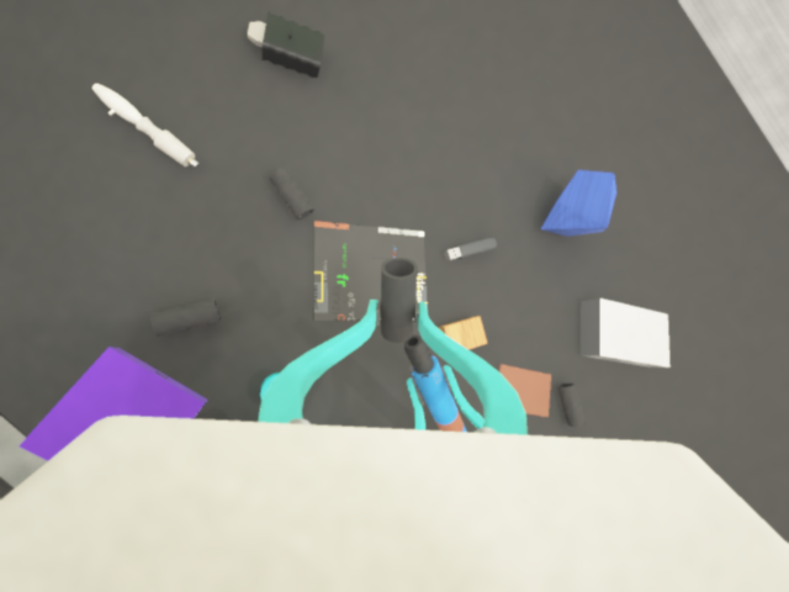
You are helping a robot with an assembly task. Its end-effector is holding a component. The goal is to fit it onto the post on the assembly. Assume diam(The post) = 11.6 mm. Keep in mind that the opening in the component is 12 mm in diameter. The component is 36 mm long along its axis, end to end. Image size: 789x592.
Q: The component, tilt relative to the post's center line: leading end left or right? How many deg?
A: Left, 20 deg
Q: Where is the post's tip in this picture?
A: [412, 341]
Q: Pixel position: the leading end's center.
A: [396, 331]
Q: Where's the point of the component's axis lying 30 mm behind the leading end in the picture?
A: [398, 280]
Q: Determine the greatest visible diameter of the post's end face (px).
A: 18 px
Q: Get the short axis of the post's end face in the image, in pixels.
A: 13 px
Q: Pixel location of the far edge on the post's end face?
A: [410, 335]
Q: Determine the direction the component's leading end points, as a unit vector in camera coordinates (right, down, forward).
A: [-0.03, 0.77, 0.64]
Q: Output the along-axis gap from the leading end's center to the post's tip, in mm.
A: 13.2 mm
